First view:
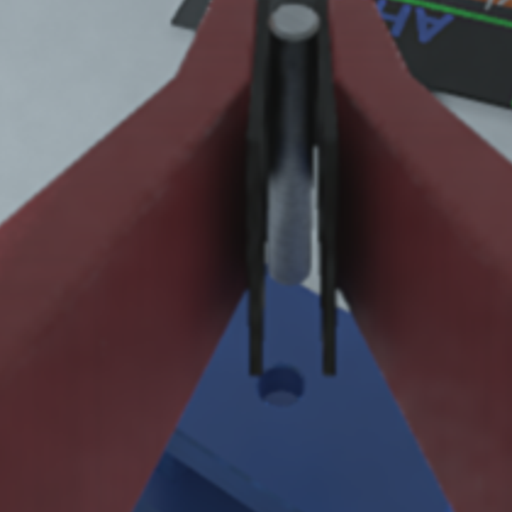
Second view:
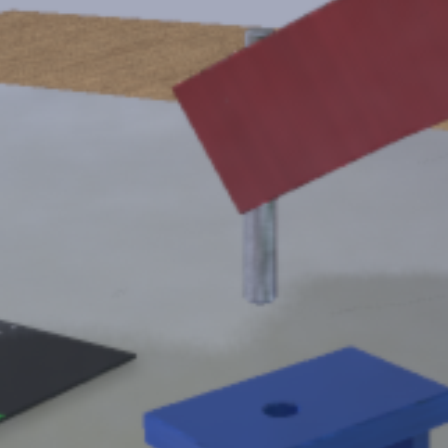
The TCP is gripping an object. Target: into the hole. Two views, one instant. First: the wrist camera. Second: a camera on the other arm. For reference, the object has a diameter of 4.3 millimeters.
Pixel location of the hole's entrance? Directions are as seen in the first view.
[280, 384]
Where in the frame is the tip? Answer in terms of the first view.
[289, 270]
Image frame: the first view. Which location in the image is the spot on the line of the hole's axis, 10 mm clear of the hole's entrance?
[280, 322]
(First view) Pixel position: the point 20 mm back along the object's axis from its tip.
[292, 137]
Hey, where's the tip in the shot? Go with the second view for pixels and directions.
[260, 299]
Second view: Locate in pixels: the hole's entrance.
[281, 409]
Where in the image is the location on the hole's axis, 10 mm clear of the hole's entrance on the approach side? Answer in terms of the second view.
[278, 338]
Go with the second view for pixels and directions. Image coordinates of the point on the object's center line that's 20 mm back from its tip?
[261, 151]
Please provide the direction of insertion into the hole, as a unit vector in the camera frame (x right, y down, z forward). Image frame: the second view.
[0.04, 0.95, 0.29]
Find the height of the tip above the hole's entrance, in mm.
14.9
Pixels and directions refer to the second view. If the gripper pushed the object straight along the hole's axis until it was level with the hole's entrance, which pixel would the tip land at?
[265, 404]
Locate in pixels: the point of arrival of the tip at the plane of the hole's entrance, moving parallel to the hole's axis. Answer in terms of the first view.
[289, 363]
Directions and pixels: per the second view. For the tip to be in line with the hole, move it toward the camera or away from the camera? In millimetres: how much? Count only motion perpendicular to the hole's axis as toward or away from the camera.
1.7 mm toward
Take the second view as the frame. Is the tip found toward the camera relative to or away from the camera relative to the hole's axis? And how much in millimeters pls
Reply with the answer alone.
1.7 mm away
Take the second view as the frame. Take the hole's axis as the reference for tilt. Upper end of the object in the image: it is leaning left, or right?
right
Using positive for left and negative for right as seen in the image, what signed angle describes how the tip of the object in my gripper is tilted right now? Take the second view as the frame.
3°
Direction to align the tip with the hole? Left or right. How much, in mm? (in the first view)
1.0 mm left
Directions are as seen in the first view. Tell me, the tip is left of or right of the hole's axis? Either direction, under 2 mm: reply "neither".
neither
